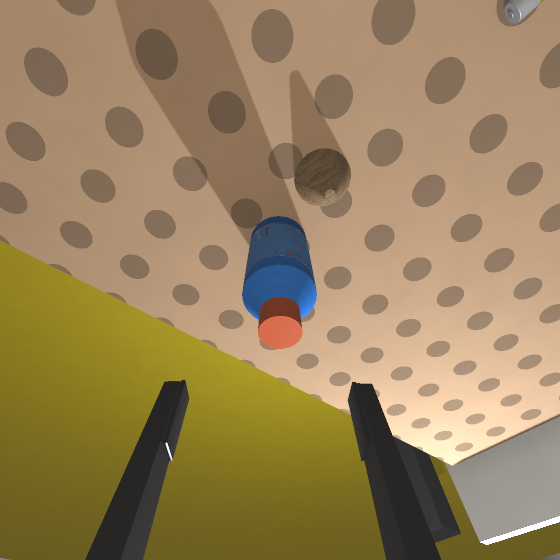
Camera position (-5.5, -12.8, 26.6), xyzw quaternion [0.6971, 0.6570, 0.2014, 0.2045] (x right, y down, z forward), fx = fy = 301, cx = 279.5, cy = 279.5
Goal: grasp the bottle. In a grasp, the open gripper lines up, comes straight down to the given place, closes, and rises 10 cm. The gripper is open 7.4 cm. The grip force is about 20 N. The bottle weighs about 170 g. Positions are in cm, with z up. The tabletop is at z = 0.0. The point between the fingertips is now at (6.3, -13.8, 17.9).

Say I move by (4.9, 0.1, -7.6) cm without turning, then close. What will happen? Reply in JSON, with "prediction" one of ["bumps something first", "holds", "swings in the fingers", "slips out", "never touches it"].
{"prediction": "never touches it"}

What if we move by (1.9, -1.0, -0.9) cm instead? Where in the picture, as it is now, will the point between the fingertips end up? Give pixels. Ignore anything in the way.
(253, 398)

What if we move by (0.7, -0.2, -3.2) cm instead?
(268, 349)
